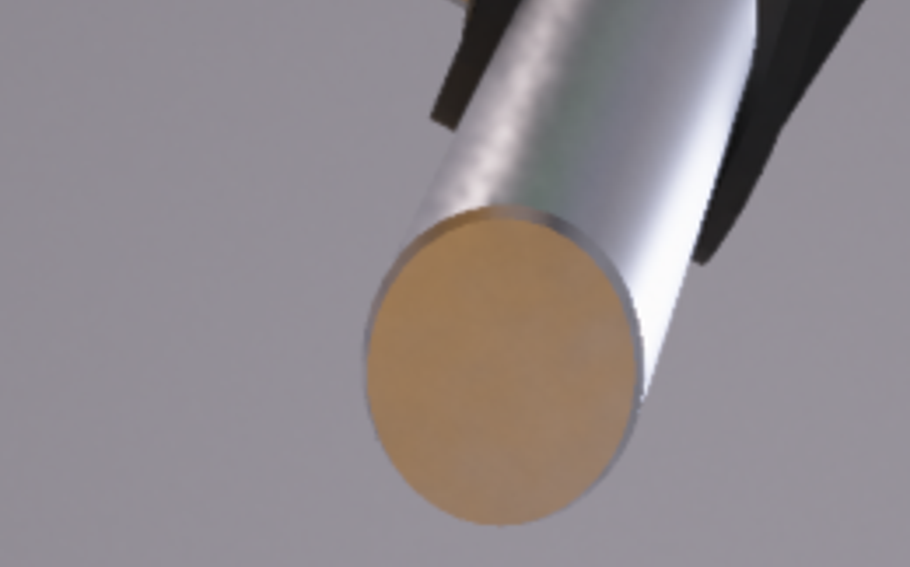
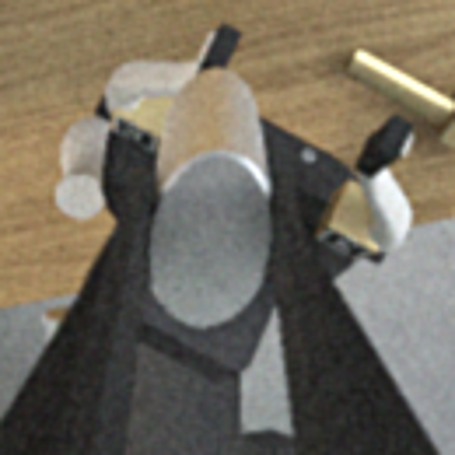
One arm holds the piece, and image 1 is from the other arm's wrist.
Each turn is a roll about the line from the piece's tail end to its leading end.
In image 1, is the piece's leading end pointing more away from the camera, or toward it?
toward
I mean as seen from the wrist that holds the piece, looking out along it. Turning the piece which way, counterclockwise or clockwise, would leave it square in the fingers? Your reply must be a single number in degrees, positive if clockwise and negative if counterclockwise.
-9
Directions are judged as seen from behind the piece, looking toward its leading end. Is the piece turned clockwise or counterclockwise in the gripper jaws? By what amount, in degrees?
9° clockwise
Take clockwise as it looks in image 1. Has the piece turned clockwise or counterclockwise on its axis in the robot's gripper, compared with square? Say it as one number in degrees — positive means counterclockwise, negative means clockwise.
9
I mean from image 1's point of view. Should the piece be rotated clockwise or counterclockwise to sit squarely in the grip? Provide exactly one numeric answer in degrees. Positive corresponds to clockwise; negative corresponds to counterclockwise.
9
